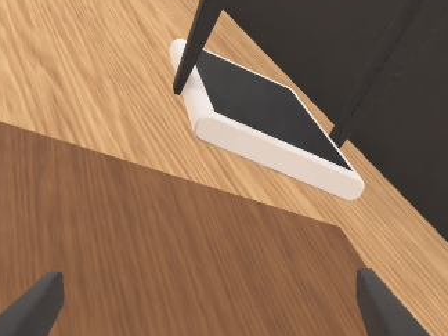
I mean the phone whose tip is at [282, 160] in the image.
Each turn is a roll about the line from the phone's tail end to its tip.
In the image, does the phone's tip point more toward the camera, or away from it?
toward

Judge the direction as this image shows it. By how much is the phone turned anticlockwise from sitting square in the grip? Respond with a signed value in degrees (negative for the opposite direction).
0

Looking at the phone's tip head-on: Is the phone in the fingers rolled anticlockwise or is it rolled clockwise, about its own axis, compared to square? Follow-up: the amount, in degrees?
0°
